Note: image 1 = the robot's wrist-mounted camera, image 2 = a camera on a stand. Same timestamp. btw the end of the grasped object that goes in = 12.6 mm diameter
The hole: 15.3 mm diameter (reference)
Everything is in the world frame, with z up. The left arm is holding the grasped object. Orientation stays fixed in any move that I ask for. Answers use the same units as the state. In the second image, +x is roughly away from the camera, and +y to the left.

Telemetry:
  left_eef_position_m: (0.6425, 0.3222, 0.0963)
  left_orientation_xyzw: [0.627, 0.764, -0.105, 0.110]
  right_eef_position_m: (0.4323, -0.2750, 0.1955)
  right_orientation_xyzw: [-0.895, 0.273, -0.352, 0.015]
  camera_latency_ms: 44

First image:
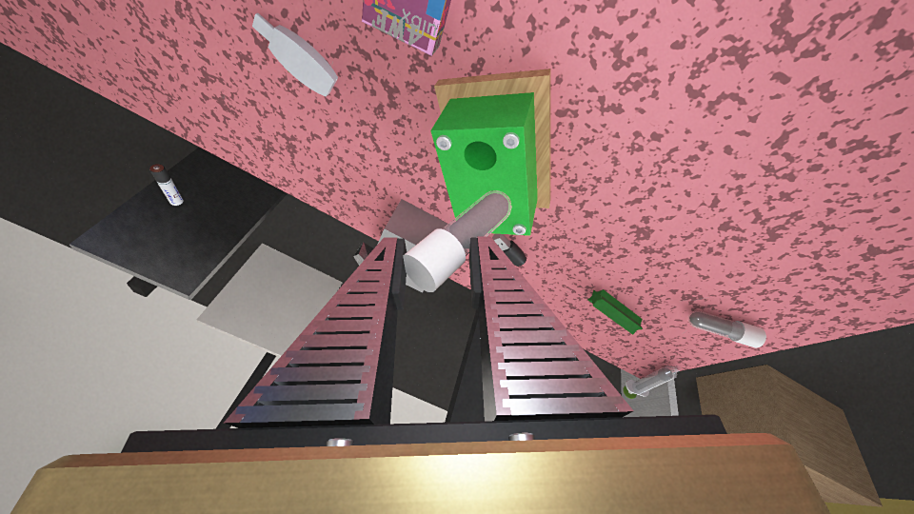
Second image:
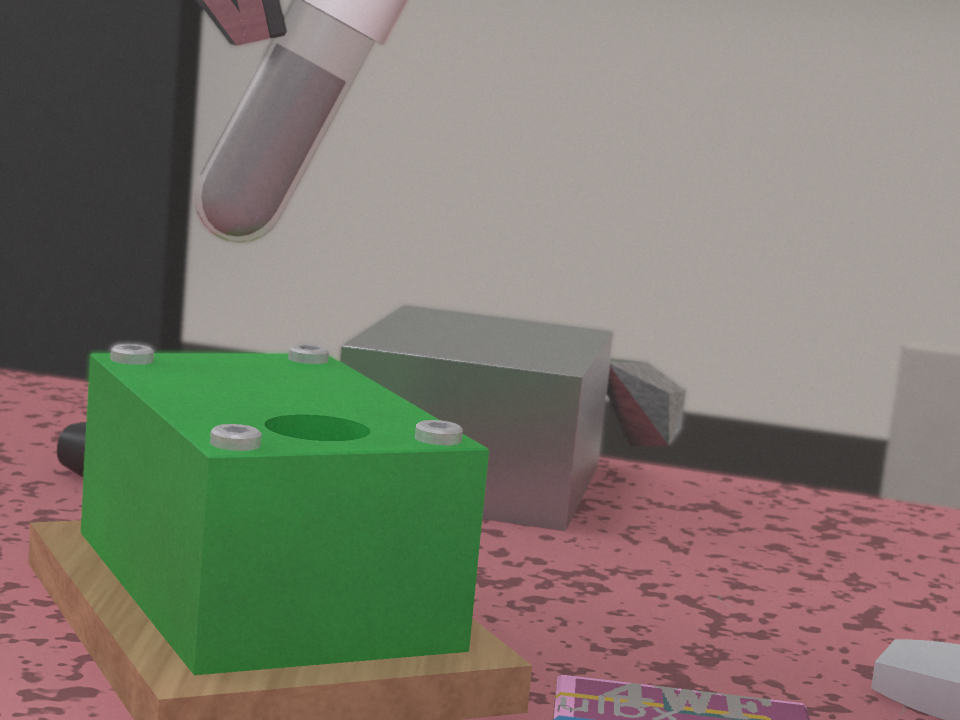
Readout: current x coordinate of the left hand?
0.6425 m
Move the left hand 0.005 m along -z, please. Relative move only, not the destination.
(0.0000, 0.0000, -0.0050)
